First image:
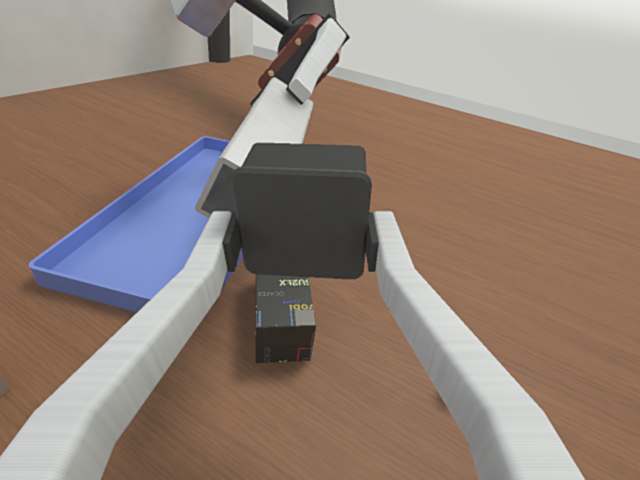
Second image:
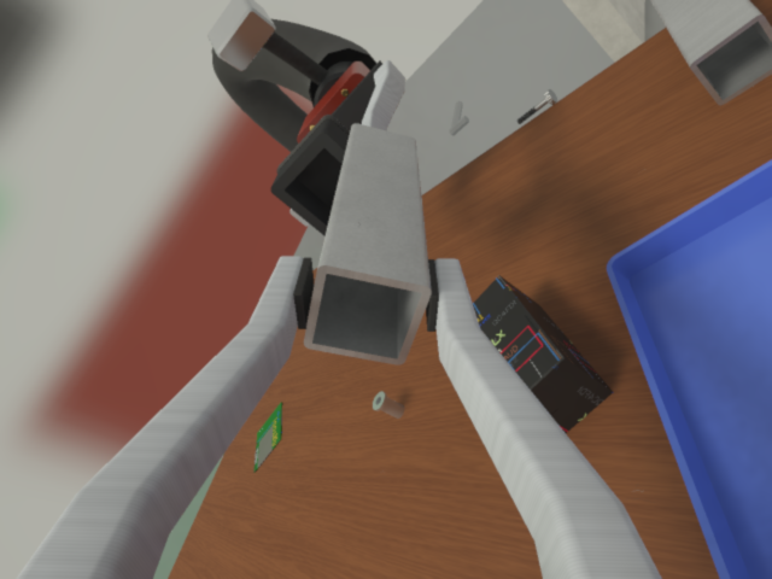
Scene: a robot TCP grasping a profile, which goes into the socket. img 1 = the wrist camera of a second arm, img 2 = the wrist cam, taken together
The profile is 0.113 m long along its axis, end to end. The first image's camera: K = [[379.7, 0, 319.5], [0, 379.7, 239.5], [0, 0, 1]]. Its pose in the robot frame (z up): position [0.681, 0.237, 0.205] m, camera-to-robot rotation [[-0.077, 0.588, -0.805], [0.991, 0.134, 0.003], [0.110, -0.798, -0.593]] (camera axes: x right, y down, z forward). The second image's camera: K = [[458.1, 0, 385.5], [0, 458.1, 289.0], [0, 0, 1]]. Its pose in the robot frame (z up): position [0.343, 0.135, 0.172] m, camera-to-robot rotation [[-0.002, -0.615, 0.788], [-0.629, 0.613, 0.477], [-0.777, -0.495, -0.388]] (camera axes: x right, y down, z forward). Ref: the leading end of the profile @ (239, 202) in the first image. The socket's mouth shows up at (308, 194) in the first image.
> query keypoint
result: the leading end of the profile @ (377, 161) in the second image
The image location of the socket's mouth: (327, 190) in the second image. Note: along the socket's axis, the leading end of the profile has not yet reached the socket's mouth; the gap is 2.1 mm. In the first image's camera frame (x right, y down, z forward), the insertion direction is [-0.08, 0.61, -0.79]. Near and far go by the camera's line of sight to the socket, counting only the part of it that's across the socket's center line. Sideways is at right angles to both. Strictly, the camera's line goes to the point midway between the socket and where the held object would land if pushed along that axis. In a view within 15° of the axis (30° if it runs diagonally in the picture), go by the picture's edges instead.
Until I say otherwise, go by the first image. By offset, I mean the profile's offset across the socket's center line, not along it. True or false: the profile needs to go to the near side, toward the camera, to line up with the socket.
True
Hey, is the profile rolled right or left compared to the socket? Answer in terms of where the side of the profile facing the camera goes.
Right
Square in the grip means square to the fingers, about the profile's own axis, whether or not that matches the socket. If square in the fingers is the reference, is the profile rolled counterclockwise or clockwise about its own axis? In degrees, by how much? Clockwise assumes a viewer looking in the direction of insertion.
Clockwise, 13°
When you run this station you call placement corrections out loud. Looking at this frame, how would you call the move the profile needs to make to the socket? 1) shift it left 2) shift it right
2
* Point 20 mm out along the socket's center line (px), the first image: (313, 170)
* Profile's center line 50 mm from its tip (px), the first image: (263, 151)
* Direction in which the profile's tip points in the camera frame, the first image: [-0.08, 0.61, -0.79]
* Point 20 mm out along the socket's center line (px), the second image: (322, 209)
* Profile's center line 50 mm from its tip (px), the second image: (373, 211)
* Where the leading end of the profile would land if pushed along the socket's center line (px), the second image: (377, 160)
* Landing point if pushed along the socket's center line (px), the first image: (238, 204)
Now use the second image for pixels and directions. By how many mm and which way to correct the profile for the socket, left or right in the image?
20.9 mm left
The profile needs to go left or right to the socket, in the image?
Left
